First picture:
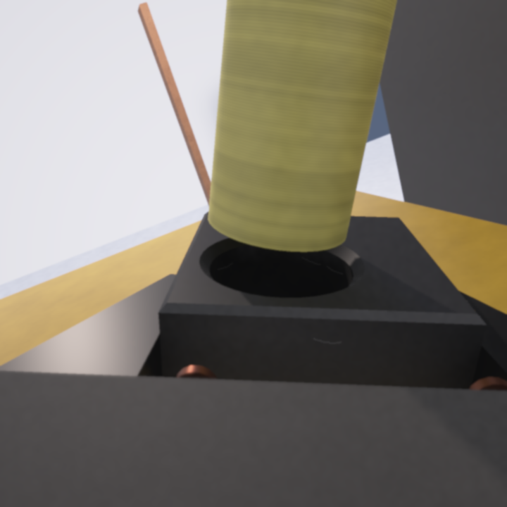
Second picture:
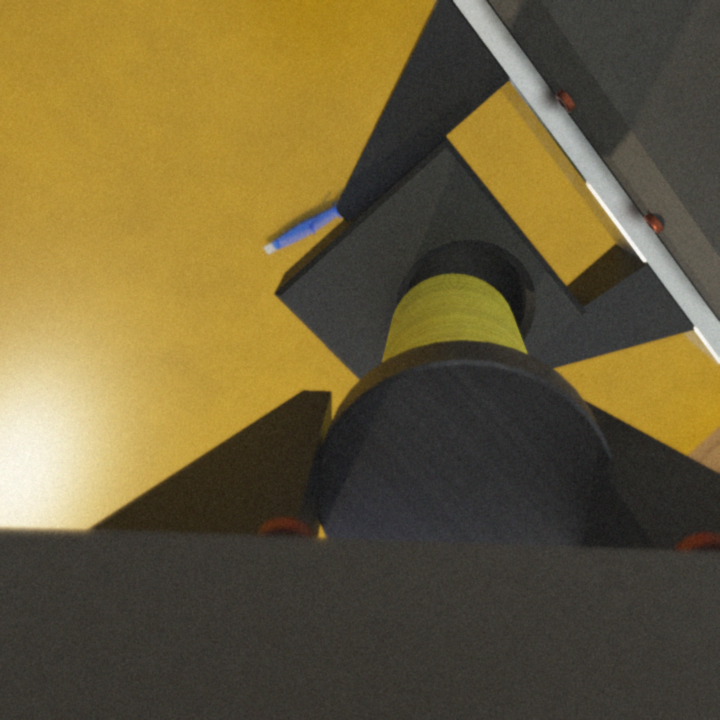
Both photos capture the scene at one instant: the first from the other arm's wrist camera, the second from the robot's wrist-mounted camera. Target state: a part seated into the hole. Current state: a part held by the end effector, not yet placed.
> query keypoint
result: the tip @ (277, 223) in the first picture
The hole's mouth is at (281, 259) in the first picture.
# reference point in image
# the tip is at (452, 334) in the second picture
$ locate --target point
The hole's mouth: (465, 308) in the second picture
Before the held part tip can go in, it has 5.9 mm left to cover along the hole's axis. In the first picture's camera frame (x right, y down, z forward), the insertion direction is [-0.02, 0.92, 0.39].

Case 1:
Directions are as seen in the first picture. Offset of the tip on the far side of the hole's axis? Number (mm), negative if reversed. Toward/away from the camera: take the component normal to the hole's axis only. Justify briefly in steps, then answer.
The first picture: tip at (277, 223), hole at (281, 259)
The second picture: tip at (452, 334), hole at (465, 308)
Let g be the gap along the axis, d the offset away from the first picture's camera, and s the offset to the right in the first picture
s ≈ -1.2 mm
In the first picture it looks 7.6 mm out along the axis: 0.92 g + 0.39 d = 7.6
In the second picture it looks -4.8 mm across the axis (right is positive): -0.93 d - 0.37 s = -4.8
Solving: g = 5.9 mm, d = 5.6 mm
=> 5.6

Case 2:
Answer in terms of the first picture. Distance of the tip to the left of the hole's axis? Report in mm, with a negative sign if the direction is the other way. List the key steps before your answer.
Tip at (277, 223), hole at (281, 259)
Gap along the axis ≈ 5.9 mm
Pushed straight in, it lands at (276, 249)
Its miss has a component of 5.7 px to the left
Scale that way ≈ 4.69 px/mm
Offset = 5.7 / 4.69 = 1.2 mm
=> 1.2

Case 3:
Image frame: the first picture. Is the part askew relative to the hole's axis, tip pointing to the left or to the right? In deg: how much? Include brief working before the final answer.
Tip at (277, 223)
30 mm back along its center line: (299, 74)
If it were straight, that would be at (283, 73)
The difference has a component of 16.0 px to the right
At about 5.31 px/mm, that's 16.0 / 5.31 = 3.0 mm
Its rear end leans asin(3.0 / 30) = 6° that way, so its tip points to the left
=> 6° left

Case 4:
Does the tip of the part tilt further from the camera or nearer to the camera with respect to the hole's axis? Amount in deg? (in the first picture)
0°
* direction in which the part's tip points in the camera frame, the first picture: [-0.12, 0.91, 0.39]
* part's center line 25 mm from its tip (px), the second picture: (454, 372)
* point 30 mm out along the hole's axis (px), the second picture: (480, 359)
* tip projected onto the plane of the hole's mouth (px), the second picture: (450, 325)

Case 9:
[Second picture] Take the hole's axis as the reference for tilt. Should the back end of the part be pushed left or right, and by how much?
Right, 2°

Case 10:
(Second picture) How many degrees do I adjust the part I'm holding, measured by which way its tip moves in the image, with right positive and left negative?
-2°
